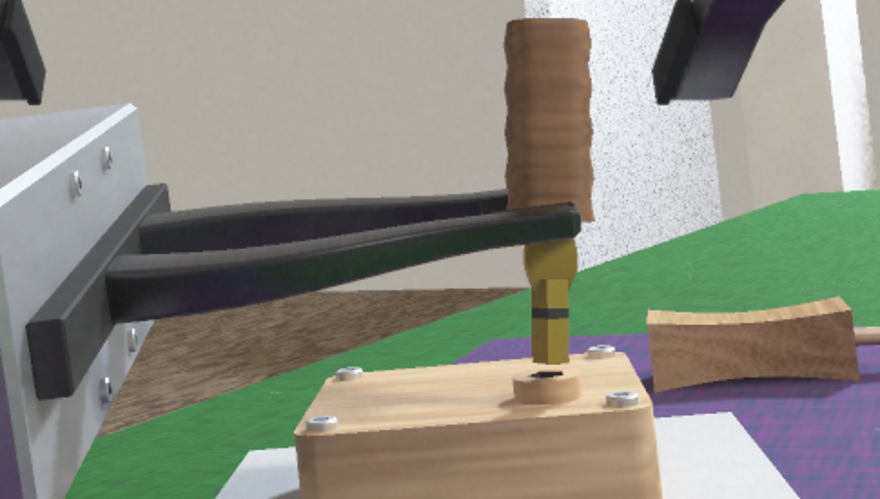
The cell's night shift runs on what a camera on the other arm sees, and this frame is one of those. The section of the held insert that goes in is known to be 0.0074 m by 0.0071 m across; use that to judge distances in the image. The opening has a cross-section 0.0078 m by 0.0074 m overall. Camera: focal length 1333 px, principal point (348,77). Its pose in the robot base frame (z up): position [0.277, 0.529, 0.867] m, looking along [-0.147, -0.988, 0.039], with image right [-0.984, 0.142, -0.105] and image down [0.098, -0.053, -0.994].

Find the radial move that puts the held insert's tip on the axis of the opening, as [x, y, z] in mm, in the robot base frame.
[0.1, -4.5, 0.0]

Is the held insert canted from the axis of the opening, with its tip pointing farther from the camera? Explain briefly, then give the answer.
If it were straight, the held insert would be seen about 79° from end-on
It's seen about 85° from end-on
Its rear end leans 85 - 79 = 6° farther from the camera, so its tip points closer to the camera
Final answer: no

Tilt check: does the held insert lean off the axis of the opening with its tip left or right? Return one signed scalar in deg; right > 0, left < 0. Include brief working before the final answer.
Tip at (551,362)
50 mm back along its center line: (548,113)
If it were straight, that would be at (524,113)
The difference has a component of 24.3 px right
At about 4.98 px/mm, that's 24.3 / 4.98 = 4.9 mm
Its rear end leans asin(4.9 / 50) = 6° that way, so its tip points left
Final answer: -6

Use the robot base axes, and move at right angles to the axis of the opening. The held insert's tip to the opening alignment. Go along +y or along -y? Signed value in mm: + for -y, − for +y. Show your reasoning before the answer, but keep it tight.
Move right ≈ -1.3 mm, along [-0.96, 0.27, 0.00]
Move farther from the camera ≈ 4.3 mm, along [-0.27, -0.96, 0.00]
y: -1.3 × 0.27 + 4.3 × -0.96 = -4.5 mm
Final answer: 4.5

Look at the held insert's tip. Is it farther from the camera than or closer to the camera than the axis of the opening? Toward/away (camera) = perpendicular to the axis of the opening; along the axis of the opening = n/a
closer

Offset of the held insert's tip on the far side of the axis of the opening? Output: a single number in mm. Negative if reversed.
-4.3

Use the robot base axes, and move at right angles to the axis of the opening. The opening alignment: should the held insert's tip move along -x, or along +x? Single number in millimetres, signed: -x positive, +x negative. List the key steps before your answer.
Move right ≈ -1.3 mm, along [-0.96, 0.27, 0.00]
Move farther from the camera ≈ 4.3 mm, along [-0.27, -0.96, 0.00]
x: -1.3 × -0.96 + 4.3 × -0.27 = 0.1 mm
Final answer: -0.1

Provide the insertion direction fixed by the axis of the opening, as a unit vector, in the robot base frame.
[0.00, 0.00, -1.00]

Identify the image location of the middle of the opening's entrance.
(546,374)

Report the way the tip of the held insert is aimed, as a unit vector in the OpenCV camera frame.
[0.00, 0.99, -0.12]

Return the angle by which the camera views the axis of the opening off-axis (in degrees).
79°

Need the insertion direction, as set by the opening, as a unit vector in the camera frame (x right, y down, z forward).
[0.10, 0.99, -0.04]

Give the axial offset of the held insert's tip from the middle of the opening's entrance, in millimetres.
3.0 mm

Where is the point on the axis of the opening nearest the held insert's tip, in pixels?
(544,359)

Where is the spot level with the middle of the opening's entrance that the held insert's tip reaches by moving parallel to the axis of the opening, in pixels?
(553,378)
